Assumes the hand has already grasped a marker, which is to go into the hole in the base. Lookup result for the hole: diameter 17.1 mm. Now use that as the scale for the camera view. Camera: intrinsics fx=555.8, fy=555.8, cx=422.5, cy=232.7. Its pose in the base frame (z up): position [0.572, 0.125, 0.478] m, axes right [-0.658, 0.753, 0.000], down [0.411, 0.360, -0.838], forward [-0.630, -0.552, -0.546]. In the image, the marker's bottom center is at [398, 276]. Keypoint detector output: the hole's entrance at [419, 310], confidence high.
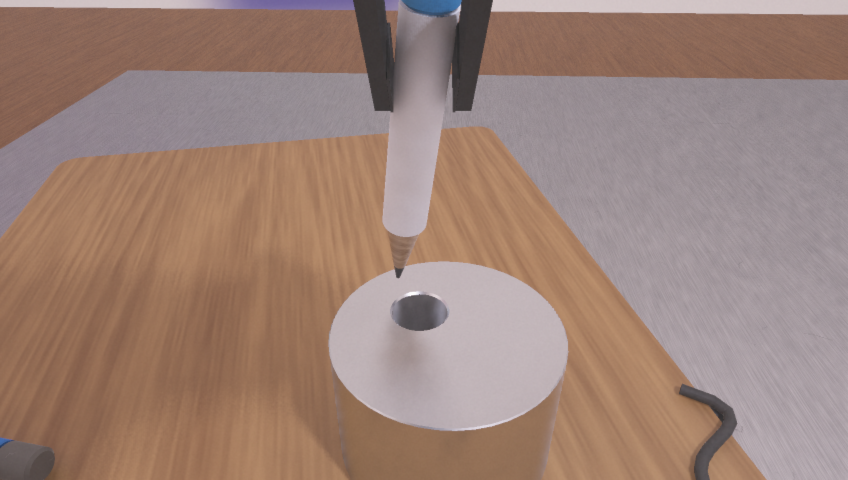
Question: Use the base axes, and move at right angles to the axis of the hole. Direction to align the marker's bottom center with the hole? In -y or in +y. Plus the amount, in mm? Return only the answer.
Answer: +y, 11 mm

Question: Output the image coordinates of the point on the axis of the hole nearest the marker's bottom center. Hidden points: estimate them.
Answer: [419, 294]

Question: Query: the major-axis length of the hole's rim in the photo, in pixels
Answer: 55 px

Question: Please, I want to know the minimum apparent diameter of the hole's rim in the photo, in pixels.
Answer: 36 px

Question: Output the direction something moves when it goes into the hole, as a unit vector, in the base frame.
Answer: [0.00, 0.00, -1.00]

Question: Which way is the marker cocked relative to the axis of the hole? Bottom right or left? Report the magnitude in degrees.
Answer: Left, 6 deg

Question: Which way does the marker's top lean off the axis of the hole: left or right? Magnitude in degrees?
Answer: Right, 6 deg

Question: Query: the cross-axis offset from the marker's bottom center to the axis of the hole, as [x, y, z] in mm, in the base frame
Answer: [1.9, 10.7, 0.0]

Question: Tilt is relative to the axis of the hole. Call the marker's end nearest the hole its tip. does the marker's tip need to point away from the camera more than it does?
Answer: no

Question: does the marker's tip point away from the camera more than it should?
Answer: yes

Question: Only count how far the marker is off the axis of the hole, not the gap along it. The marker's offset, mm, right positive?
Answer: -7 mm

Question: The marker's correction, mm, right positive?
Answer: 7 mm

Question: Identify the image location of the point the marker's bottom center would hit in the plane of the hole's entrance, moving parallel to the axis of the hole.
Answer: [398, 292]

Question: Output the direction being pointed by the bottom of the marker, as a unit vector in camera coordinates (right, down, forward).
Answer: [-0.11, 0.69, 0.72]

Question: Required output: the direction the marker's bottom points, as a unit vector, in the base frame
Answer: [-0.10, -0.23, -0.97]

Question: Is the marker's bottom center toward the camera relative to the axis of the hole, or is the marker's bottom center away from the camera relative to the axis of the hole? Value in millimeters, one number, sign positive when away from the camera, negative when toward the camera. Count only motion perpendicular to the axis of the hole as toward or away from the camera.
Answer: 9

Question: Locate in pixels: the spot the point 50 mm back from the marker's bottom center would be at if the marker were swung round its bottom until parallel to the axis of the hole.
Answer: [393, 126]

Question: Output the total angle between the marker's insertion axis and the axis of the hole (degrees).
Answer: 14 deg
